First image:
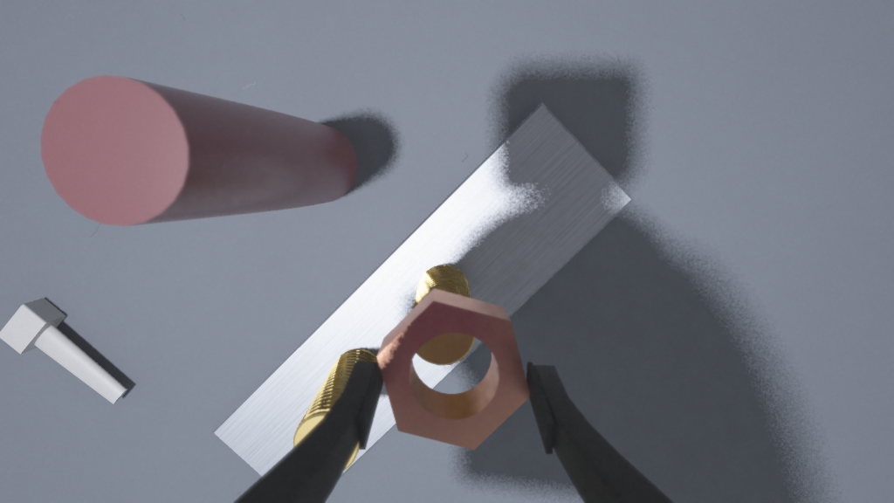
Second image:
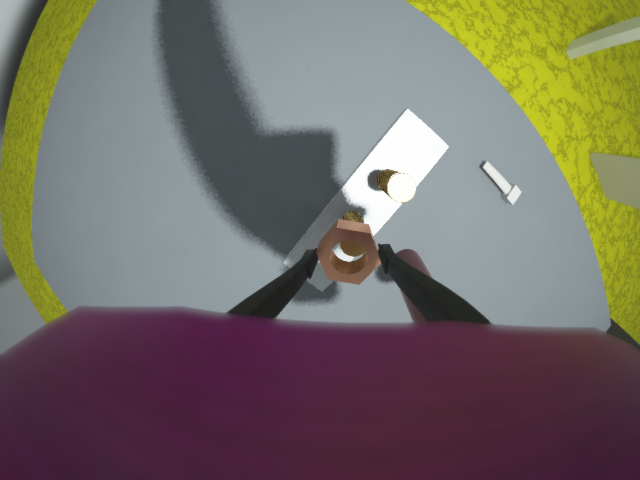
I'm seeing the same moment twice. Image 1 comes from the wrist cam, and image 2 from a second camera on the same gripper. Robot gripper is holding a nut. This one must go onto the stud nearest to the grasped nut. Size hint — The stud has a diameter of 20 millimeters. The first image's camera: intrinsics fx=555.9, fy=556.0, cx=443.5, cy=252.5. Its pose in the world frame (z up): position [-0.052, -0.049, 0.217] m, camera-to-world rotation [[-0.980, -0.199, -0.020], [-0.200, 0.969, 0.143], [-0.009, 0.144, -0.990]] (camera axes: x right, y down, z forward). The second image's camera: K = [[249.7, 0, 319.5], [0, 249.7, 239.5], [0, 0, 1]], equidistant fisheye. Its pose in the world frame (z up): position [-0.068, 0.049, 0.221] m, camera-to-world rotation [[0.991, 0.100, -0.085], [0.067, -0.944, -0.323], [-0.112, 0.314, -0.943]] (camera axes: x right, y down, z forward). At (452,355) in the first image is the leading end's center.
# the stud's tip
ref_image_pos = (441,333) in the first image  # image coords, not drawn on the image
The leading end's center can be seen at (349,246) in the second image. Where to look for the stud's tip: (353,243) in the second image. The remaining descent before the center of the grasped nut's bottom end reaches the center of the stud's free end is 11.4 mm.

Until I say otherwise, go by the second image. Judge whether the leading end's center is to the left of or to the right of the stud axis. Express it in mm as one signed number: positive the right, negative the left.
-3.0

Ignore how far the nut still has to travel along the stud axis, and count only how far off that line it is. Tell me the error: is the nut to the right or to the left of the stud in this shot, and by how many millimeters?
To the left, 3.0 millimeters

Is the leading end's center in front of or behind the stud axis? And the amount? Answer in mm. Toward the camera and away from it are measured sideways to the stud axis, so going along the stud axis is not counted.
in front, 2.4 mm
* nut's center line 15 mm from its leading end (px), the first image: (453,373)
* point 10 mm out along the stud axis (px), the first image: (441,344)
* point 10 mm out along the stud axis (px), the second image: (354,248)
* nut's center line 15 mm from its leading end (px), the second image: (348,256)
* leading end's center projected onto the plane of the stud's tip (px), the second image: (349,240)
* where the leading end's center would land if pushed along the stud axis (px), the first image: (451,342)

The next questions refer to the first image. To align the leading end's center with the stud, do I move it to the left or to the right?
left

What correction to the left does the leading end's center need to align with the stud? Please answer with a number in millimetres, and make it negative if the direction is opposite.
+2.9
